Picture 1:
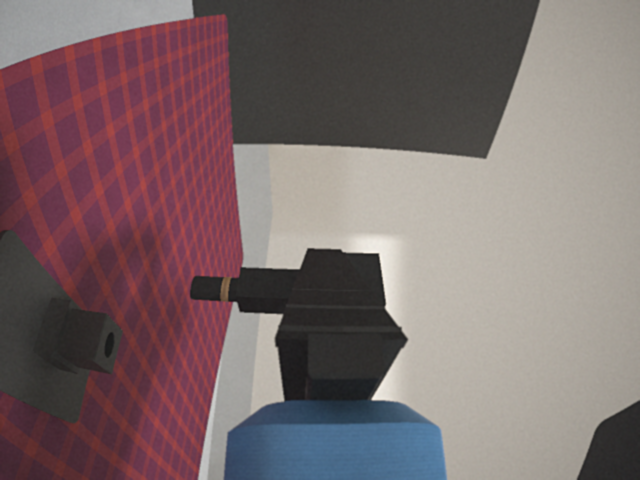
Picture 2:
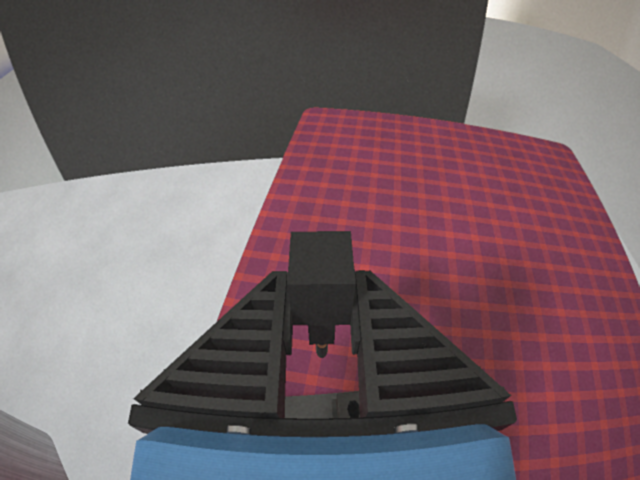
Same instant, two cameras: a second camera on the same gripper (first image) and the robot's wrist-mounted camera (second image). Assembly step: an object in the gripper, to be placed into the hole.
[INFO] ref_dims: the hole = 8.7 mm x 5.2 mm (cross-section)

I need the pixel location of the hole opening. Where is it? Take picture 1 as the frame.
[109, 344]
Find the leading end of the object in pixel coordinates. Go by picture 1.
[193, 287]
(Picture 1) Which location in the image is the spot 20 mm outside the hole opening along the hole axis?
[163, 352]
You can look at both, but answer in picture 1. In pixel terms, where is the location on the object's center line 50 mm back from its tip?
[362, 293]
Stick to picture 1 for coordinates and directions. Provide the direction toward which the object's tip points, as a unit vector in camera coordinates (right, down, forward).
[-1.00, -0.03, -0.04]
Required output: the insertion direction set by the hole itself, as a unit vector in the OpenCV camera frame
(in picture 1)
[-1.00, -0.03, -0.03]
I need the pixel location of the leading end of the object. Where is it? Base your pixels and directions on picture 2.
[321, 348]
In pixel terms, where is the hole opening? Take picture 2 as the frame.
[353, 409]
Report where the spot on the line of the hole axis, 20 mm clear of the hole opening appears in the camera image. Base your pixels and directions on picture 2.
[357, 396]
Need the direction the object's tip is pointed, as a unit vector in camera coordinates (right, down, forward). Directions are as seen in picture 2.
[0.01, 0.68, 0.73]
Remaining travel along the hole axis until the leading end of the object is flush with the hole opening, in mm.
30.1 mm
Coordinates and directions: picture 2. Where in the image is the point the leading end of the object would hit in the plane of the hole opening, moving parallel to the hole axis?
[322, 376]
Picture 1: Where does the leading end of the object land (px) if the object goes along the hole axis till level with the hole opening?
[108, 280]
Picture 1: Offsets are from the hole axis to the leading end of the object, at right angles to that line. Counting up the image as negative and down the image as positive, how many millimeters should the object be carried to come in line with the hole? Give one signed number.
+20.7 mm
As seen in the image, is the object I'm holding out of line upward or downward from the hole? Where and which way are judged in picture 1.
upward
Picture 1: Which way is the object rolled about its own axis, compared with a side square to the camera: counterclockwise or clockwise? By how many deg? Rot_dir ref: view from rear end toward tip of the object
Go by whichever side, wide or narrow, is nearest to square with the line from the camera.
clockwise, 34°
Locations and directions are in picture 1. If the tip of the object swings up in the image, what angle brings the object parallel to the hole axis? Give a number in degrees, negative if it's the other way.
0
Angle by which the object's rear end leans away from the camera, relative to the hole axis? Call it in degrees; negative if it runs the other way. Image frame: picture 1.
+1
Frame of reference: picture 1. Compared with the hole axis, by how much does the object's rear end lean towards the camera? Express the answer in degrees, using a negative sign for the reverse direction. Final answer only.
-1
